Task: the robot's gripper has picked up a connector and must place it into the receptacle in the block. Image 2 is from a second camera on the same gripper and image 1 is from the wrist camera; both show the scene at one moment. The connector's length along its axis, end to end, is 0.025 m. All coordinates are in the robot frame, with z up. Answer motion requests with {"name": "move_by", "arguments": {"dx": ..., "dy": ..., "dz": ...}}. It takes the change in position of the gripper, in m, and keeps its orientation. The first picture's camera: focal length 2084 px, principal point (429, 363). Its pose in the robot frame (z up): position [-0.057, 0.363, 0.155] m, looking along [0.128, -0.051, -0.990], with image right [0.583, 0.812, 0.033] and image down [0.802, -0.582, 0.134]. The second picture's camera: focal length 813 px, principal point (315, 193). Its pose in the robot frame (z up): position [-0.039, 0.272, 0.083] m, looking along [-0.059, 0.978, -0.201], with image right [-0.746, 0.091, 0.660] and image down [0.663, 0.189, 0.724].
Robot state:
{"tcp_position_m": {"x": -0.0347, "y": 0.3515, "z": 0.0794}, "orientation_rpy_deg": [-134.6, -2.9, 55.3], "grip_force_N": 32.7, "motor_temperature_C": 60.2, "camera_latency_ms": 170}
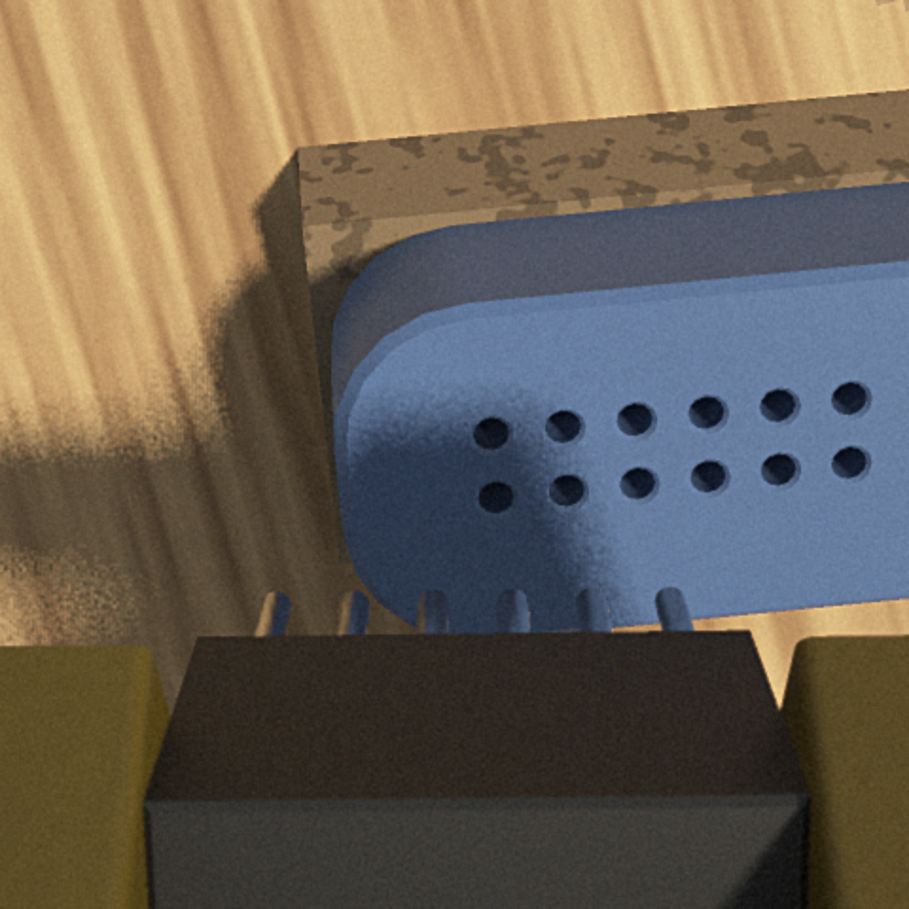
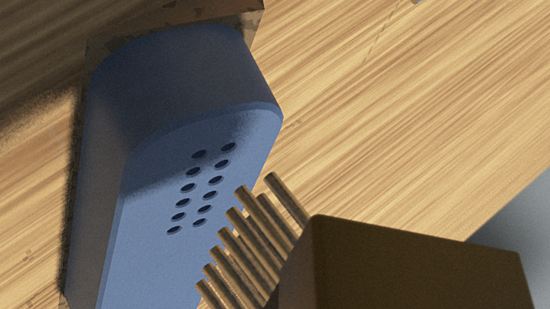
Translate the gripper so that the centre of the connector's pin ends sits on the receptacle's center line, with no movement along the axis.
{"name": "move_by", "arguments": {"dx": 0.0029, "dy": 0.0108, "dz": 0.0009}}
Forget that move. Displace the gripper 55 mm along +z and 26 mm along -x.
{"name": "move_by", "arguments": {"dx": -0.0260, "dy": 0.0000, "dz": 0.0550}}
